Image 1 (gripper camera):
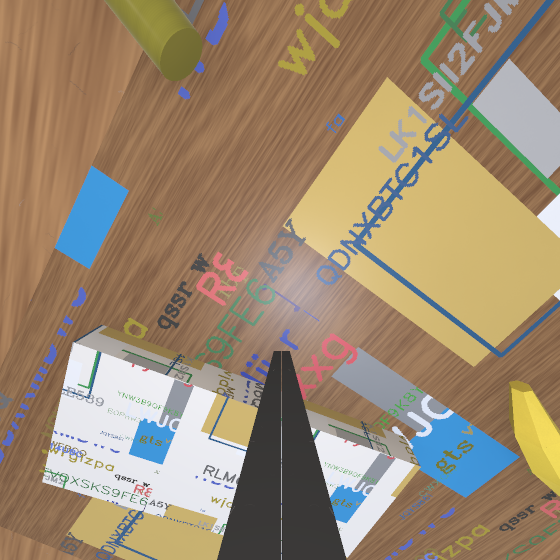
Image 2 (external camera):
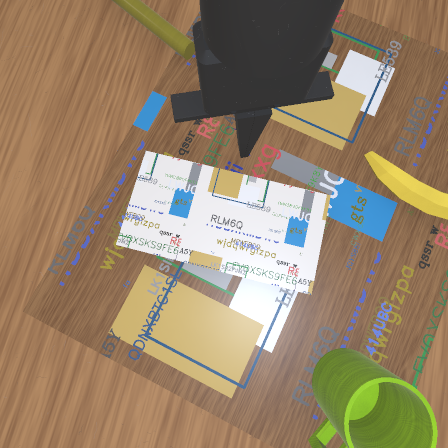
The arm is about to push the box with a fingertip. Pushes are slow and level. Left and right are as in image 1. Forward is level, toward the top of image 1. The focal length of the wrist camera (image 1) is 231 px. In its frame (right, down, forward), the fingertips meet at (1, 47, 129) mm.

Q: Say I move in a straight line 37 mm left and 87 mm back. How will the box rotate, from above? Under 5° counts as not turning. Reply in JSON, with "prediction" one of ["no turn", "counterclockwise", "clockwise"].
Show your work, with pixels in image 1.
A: The push goes from (281, 363) to (225, 477).
In image 1, it goes mostly down.
The center of mass is at (231, 458). Projected to the push's height, it's at (229, 466).
The push's line passes through the center of mass.
Pushing down, through the center of mass, slides it with almost no turn.
Answer: {"prediction": "no turn"}

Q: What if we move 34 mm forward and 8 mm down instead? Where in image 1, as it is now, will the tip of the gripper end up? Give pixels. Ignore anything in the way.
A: (281, 301)

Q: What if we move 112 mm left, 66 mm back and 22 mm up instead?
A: (76, 491)

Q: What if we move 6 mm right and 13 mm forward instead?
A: (292, 344)
